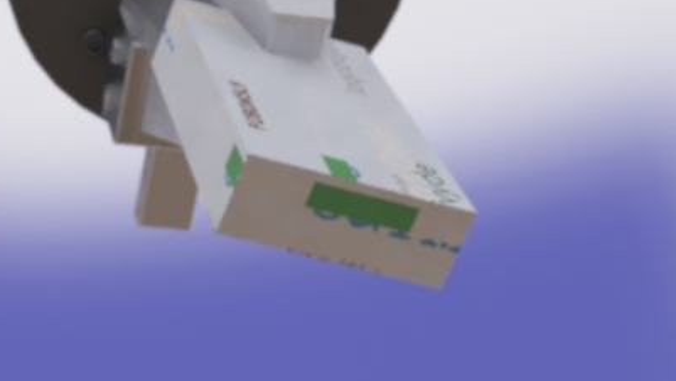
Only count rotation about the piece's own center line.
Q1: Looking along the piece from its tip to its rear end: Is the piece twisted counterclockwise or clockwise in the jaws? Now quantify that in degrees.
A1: 10° clockwise
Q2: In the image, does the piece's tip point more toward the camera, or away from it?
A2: toward
